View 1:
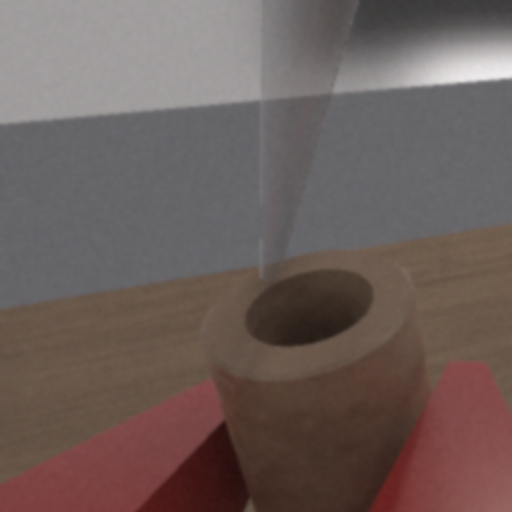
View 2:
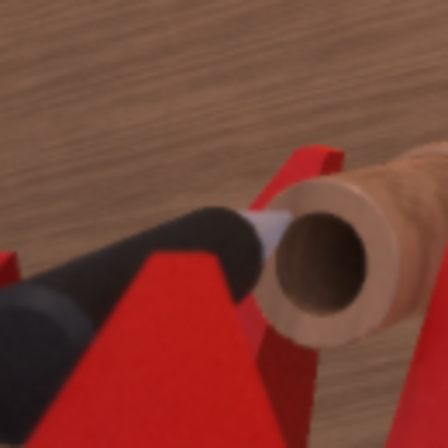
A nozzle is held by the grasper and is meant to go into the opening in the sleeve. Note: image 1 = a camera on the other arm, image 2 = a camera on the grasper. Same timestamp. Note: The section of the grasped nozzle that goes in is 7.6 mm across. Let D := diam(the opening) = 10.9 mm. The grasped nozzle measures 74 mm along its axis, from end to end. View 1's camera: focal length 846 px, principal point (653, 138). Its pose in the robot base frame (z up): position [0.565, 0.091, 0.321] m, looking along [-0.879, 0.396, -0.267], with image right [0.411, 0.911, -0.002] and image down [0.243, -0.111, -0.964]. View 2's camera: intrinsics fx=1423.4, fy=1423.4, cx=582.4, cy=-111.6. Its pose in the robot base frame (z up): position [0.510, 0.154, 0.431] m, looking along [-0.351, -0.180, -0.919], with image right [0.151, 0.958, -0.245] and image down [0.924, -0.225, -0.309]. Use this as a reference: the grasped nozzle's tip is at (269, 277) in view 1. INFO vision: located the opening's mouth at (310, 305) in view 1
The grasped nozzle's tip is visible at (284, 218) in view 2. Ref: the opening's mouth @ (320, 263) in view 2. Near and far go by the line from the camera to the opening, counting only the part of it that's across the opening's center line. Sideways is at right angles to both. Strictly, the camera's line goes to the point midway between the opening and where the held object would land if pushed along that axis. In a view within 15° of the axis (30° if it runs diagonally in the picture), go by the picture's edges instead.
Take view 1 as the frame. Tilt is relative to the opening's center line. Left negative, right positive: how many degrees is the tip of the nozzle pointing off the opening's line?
-17°
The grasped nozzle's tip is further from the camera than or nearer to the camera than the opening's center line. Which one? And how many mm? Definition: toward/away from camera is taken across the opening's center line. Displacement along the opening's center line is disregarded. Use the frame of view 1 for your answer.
further, 5.6 mm
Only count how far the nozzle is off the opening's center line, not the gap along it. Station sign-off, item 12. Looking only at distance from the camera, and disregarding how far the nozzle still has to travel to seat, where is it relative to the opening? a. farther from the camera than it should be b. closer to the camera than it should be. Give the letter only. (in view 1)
a
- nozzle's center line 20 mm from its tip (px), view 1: (297, 82)
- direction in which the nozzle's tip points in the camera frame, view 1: [-0.29, 0.88, 0.38]
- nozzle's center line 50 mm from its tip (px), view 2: (145, 296)
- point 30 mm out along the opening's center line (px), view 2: (157, 314)
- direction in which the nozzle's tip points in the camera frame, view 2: [-0.01, 0.12, 0.99]
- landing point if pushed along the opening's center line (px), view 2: (286, 218)
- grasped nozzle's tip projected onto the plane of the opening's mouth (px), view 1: (270, 280)
